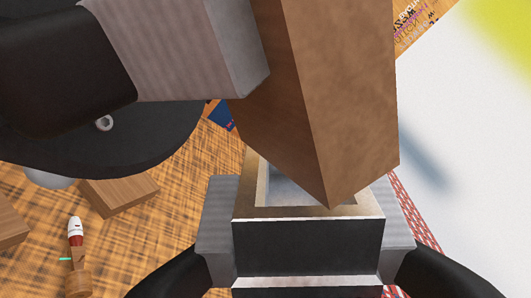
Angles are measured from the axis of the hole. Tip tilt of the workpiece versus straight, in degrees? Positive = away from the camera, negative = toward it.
+9°
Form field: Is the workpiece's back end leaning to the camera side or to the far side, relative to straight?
The back end leans 9° to the camera side.
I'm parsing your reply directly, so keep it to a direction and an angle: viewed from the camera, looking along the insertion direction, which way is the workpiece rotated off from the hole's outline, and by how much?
counterclockwise 29°
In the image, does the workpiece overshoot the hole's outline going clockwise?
No.
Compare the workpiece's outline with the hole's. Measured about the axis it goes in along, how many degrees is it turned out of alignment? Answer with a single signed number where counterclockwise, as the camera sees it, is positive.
+29 degrees
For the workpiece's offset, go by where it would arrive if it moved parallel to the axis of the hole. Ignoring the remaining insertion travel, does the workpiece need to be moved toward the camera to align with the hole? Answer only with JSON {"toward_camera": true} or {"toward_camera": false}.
{"toward_camera": false}
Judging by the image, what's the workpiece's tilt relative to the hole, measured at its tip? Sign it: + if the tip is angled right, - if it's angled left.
13°
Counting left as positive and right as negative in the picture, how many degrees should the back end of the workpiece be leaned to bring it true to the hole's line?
-13°
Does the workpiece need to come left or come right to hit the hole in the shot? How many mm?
Left, 1.9 mm
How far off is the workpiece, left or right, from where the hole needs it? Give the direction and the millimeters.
1.9 mm right
